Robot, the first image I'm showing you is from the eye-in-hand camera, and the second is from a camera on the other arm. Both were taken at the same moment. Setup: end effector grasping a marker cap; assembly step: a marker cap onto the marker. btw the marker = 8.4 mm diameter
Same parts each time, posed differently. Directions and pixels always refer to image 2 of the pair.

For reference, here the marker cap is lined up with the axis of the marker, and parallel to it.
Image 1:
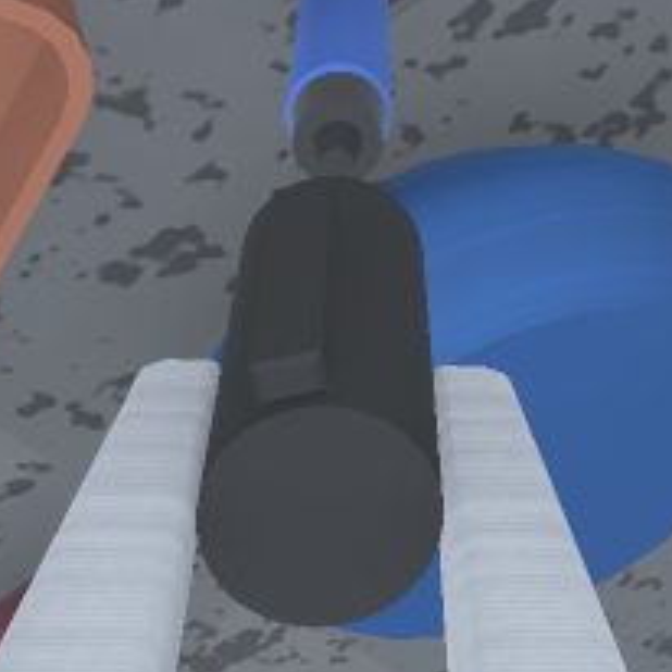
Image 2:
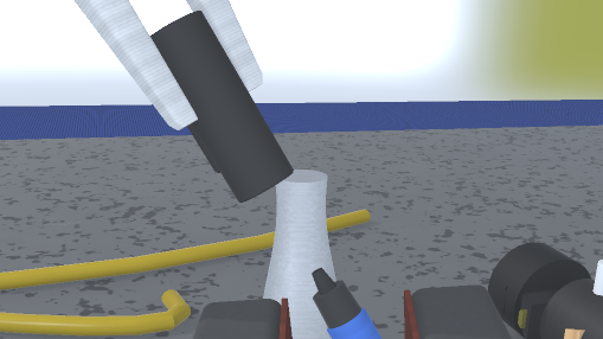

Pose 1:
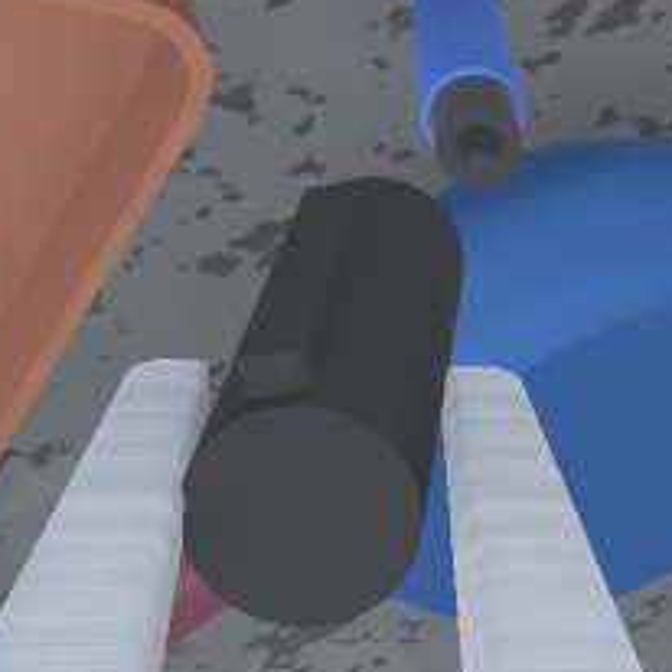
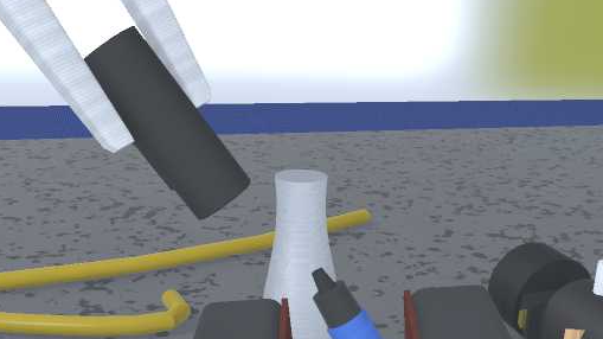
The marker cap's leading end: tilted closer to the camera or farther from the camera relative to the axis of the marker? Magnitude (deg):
farther, 3°
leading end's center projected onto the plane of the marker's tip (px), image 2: (283, 295)
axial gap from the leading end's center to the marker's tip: 22 mm

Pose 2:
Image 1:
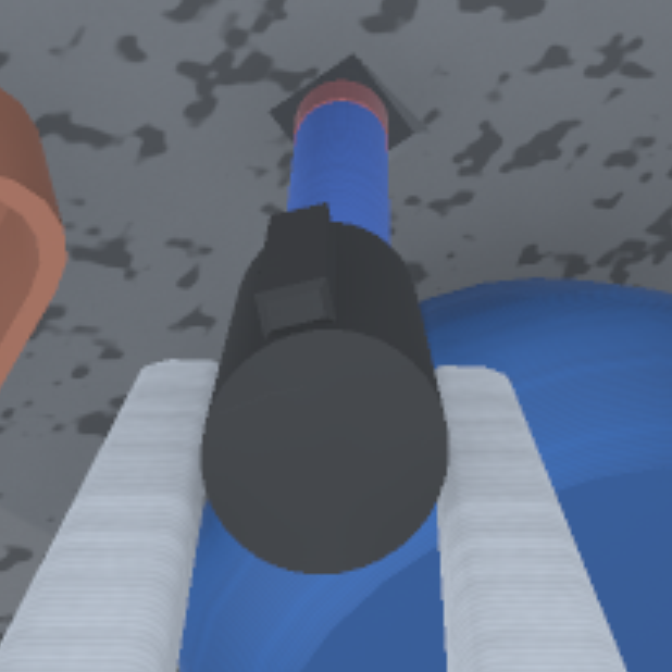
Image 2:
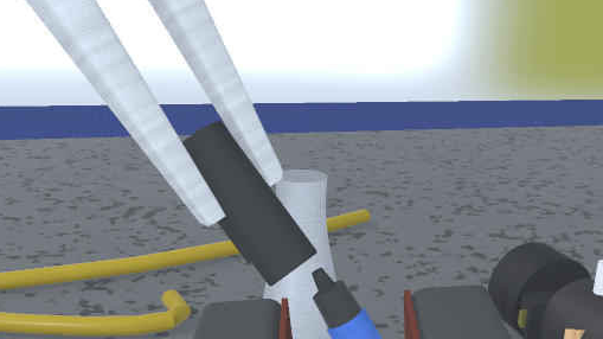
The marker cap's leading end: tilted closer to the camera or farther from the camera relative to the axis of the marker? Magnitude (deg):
closer, 11°
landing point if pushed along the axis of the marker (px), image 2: (297, 275)
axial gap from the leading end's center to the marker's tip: 1 mm

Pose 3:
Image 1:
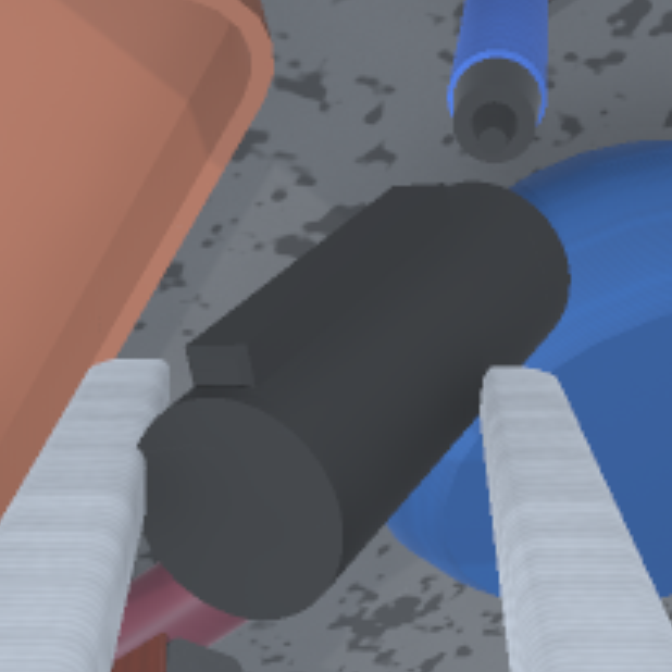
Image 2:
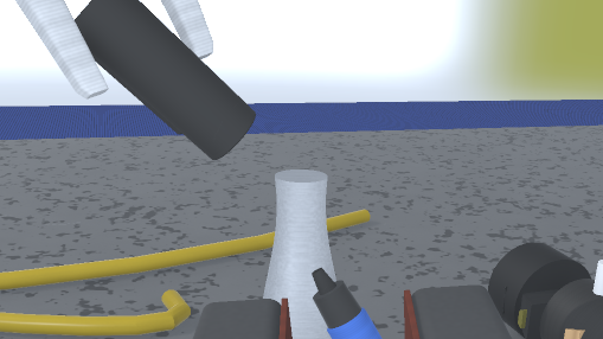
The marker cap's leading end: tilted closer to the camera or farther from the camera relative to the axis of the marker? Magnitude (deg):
farther, 12°
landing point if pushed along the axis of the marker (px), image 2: (314, 270)
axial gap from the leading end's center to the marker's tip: 32 mm

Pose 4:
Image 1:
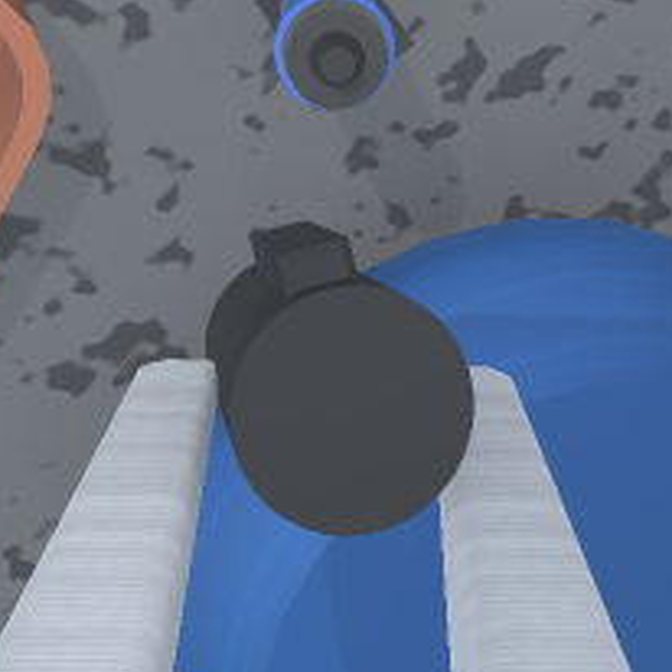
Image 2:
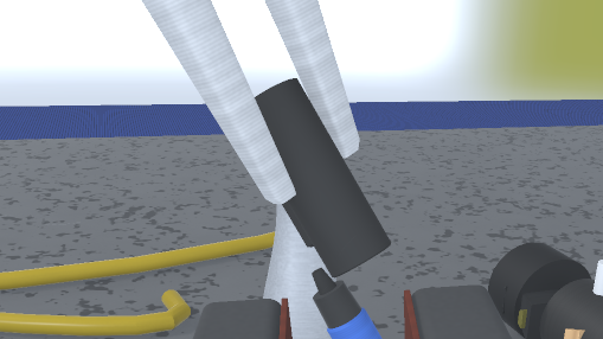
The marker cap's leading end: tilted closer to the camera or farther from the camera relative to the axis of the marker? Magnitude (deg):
closer, 9°
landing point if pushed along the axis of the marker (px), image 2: (365, 266)
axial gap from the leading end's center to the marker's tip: 1 mm
